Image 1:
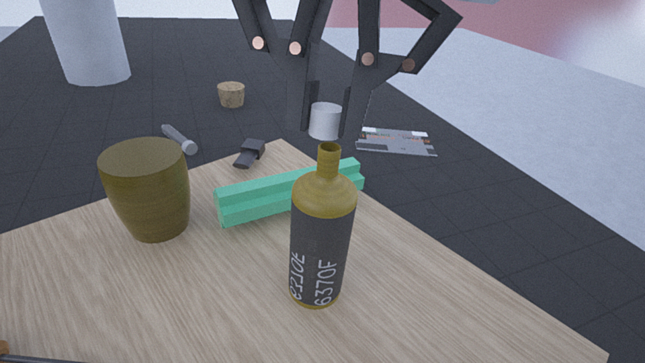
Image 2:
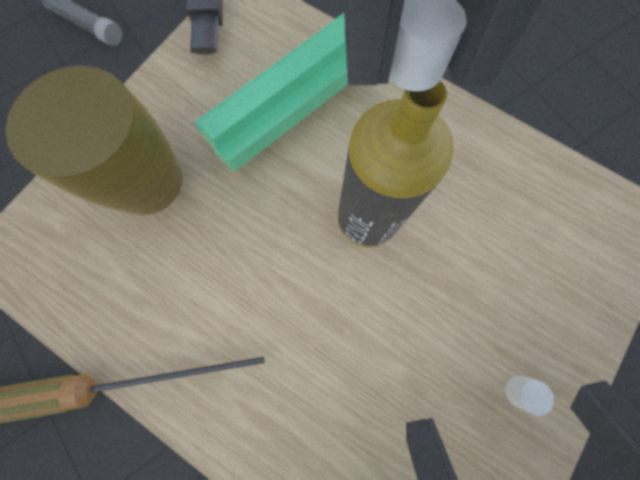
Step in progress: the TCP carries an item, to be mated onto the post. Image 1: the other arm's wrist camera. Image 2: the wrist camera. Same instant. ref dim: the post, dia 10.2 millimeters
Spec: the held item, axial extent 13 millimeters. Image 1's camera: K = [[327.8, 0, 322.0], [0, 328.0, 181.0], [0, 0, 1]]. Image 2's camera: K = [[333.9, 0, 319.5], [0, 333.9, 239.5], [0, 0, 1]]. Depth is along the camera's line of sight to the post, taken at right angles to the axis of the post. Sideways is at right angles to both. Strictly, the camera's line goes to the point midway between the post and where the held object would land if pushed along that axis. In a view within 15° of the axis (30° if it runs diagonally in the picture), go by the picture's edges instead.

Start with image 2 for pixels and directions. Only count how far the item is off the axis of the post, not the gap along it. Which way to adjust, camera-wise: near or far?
Near.
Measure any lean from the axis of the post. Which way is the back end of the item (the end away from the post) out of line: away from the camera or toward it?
Away from the camera
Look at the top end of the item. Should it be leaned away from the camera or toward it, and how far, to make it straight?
Toward the camera, 6 degrees
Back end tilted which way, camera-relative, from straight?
Away from the camera.
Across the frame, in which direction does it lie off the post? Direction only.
left
